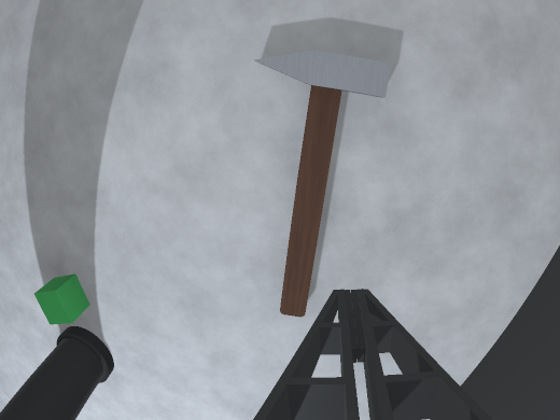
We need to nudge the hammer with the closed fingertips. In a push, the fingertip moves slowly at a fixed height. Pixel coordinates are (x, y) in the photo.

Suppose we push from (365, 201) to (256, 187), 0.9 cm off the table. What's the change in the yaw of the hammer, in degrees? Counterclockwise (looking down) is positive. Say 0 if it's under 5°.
-35

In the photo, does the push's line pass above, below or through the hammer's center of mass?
Below it

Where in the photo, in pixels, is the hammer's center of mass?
(330, 88)

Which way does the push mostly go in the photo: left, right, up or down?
left
